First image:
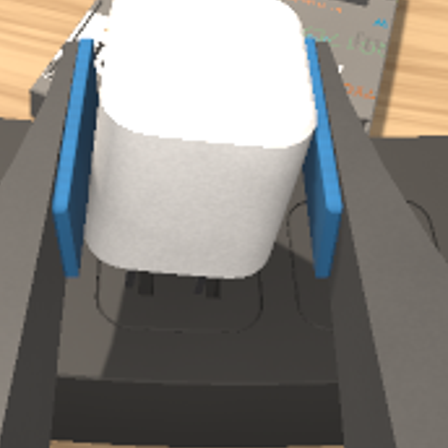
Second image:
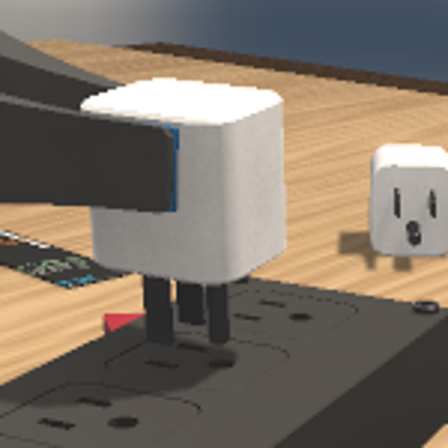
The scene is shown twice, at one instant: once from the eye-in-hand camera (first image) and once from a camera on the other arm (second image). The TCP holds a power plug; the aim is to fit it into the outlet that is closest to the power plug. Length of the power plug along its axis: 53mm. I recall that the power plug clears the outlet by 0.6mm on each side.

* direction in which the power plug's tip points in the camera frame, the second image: [-0.02, 0.91, 0.41]
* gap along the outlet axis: 3.9 mm
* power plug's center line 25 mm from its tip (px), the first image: (183, 174)
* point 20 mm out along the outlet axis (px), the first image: (188, 197)
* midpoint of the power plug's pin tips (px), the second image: (196, 337)
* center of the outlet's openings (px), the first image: (179, 259)
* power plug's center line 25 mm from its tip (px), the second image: (190, 229)
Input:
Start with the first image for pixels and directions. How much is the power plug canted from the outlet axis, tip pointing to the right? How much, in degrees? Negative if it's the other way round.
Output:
-4
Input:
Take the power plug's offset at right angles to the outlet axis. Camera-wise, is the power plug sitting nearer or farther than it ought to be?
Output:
nearer
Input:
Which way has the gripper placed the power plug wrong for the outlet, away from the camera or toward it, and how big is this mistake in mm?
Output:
Toward the camera, 2.6 mm.
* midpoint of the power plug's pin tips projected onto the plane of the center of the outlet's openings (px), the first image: (163, 268)
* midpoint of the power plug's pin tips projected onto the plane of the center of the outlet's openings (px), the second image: (196, 353)
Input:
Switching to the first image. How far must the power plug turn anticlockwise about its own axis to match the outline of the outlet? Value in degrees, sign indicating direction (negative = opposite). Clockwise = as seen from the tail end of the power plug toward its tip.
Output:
1
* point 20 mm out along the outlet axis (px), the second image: (196, 272)
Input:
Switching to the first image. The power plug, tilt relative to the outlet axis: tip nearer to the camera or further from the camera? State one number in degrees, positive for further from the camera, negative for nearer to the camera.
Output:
0
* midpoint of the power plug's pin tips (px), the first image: (164, 257)
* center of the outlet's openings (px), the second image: (198, 359)
